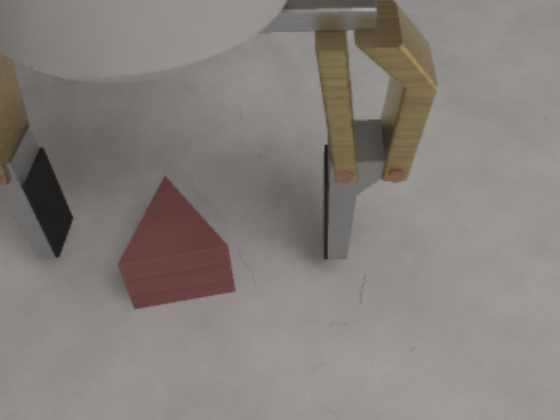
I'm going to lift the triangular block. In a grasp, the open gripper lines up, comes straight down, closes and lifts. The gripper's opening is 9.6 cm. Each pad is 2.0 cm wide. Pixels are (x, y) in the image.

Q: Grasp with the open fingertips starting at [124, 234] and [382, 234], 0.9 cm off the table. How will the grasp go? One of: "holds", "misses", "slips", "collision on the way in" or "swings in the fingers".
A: holds
